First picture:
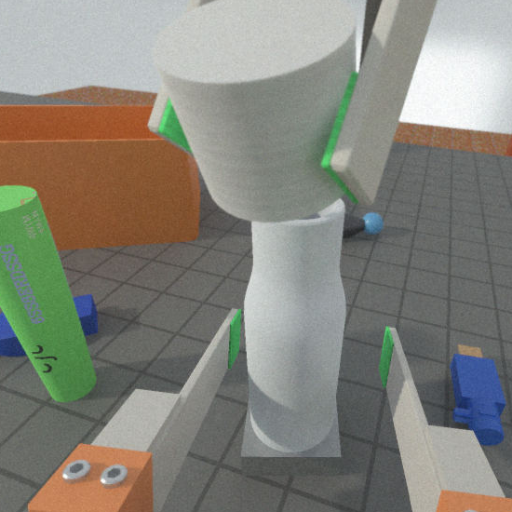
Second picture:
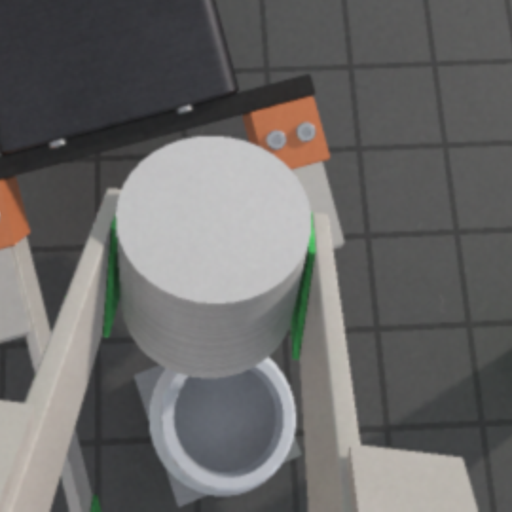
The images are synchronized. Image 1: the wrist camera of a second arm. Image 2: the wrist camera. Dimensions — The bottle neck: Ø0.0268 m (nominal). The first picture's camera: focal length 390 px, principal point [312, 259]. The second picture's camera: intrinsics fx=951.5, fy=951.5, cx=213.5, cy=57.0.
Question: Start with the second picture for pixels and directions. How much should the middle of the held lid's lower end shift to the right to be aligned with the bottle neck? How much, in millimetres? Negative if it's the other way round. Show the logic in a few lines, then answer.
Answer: Leading end at [207, 295], bottle neck at [227, 417]
Gap along the axis ≈ 17.6 mm
Pushed straight on, it lands at [206, 305]
Its miss has a component of 21.2 px to the left
Scale that way ≈ 4.99 px/mm
Offset = 21.2 / 4.99 = 4.2 mm
Final answer: 4.2
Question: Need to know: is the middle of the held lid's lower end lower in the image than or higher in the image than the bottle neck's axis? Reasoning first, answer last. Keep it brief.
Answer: Leading end at [207, 295], bottle neck at [227, 417]
Gap along the axis ≈ 17.6 mm
Pushed straight on, it lands at [206, 305]
Its miss has a component of 111.8 px toward the top of the picture
Scale that way ≈ 5.23 px/mm
Offset = 111.8 / 5.23 = 21.4 mm
Final answer: higher
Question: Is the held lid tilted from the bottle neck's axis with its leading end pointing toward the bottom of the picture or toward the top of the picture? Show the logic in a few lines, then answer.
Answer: Leading end at [207, 295]
20 mm back along its center line: [212, 238]
If it were straight, that would be at [209, 281]
The difference has a component of 44.3 px toward the top of the picture
At about 5.98 px/mm, that's 44.3 / 5.98 = 7.4 mm
Its tail end leans asin(7.4 / 20) = 22° that way, so its leading end points toward the bottom of the picture
Final answer: down
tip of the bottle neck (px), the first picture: [298, 202]
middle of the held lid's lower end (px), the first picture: [282, 167]
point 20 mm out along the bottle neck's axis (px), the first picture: [300, 130]
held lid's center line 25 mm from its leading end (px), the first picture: [256, 47]
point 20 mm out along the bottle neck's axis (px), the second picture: [231, 417]
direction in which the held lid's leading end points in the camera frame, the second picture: [-0.04, 0.67, 0.74]
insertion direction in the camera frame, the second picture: [-0.02, 0.35, 0.94]
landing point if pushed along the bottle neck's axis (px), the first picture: [281, 239]
